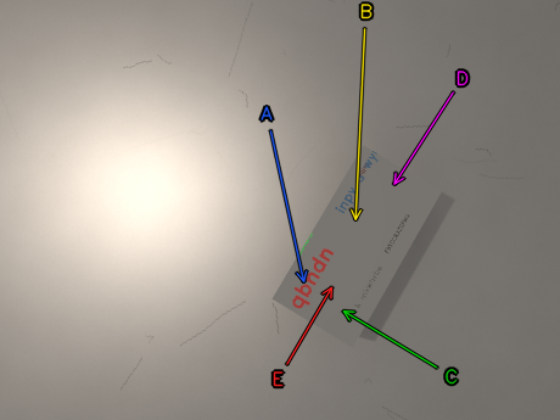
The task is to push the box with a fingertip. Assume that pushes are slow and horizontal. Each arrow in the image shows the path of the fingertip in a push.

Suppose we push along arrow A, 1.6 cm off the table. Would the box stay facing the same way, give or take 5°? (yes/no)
no
